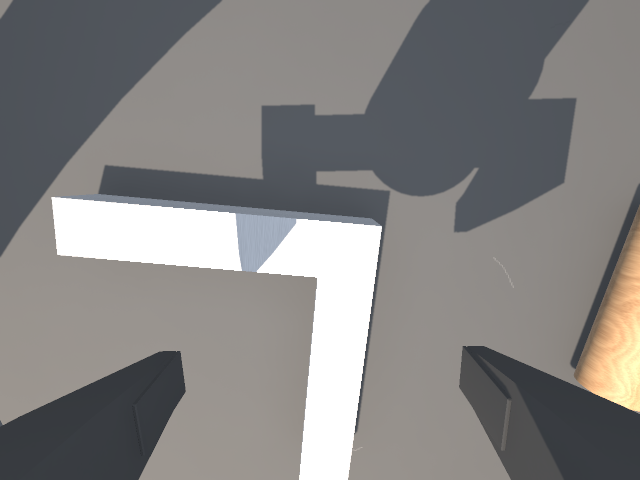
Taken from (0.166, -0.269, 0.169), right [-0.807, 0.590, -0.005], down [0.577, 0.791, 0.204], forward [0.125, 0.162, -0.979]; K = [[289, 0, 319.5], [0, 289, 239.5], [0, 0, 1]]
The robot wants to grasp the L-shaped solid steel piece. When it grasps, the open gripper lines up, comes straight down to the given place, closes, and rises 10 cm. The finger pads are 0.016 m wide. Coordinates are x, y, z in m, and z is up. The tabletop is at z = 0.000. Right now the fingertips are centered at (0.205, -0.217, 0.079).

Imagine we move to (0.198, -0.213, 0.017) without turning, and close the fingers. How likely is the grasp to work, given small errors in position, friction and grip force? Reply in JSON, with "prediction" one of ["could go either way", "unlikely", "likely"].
{"prediction": "could go either way"}
